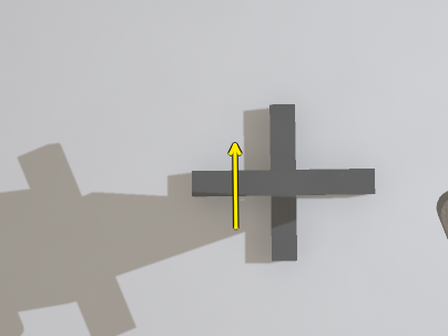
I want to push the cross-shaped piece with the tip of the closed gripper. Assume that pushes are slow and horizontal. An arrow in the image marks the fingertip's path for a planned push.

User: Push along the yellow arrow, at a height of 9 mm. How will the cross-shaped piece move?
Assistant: It slides, and turns clockwise by about 35° (seen from above).
